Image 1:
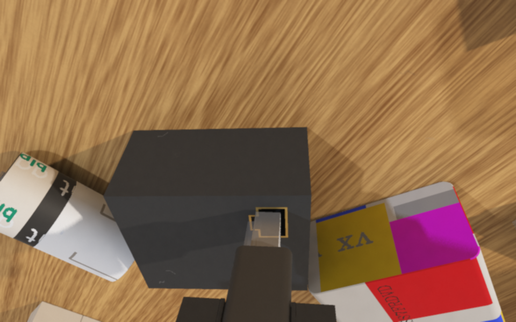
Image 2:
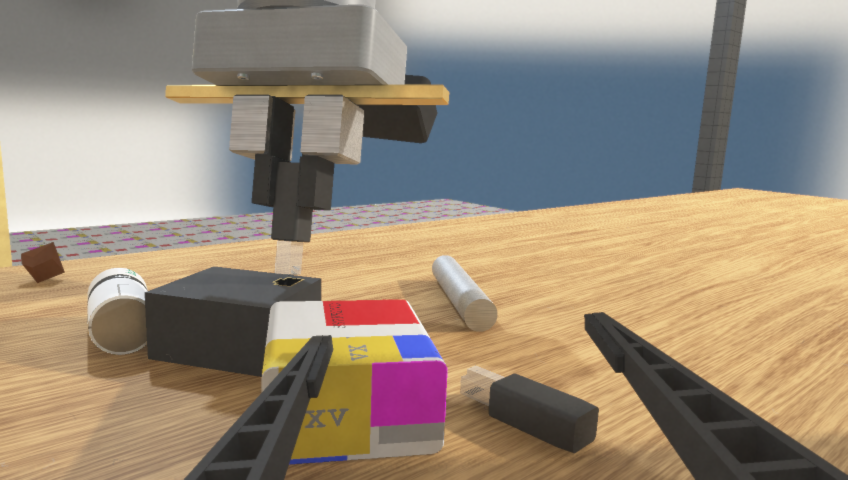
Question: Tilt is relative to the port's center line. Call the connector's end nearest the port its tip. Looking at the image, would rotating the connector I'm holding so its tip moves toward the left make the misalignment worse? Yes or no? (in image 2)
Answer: Yes
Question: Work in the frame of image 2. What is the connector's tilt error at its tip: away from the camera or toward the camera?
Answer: The tip is off by 12° toward the camera.
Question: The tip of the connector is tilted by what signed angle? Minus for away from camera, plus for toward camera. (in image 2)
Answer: +12°
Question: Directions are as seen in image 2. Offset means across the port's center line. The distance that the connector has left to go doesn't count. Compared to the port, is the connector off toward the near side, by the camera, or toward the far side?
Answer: Toward the far side, 1.6 mm.
